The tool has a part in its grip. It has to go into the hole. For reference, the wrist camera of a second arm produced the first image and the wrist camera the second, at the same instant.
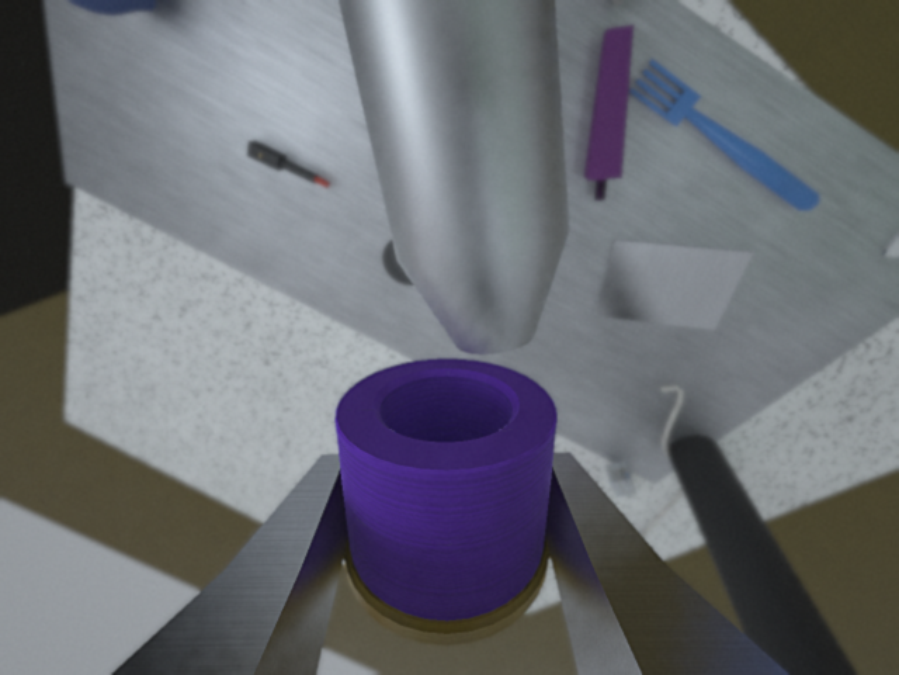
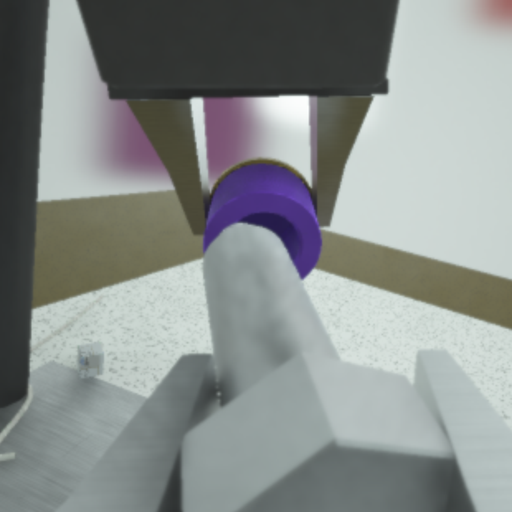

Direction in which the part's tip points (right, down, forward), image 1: [0.18, 0.93, 0.33]
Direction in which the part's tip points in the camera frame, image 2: [-0.33, -0.37, 0.87]
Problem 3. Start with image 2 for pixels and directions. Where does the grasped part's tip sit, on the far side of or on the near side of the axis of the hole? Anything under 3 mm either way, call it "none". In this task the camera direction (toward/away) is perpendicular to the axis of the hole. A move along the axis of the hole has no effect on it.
Near side
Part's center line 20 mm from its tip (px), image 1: [473, 198]
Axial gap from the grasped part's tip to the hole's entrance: 17 mm
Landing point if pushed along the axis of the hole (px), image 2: [240, 217]
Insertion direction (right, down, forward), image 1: [0.00, 0.94, 0.33]
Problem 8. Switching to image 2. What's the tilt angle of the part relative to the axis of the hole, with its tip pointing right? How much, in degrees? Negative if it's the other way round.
-10
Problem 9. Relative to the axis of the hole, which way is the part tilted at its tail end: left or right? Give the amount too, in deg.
10 degrees right
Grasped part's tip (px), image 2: [238, 240]
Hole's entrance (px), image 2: [263, 246]
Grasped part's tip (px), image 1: [494, 338]
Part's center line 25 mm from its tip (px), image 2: [252, 284]
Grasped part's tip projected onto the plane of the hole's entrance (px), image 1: [490, 433]
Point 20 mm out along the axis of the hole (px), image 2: [264, 277]
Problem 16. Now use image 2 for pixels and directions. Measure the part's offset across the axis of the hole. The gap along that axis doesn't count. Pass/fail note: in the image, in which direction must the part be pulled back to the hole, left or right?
Right
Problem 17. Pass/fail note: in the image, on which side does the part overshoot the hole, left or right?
Left
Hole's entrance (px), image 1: [446, 398]
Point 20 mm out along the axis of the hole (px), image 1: [445, 299]
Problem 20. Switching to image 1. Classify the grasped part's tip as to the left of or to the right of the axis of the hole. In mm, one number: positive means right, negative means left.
8
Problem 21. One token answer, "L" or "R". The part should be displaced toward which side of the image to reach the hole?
L
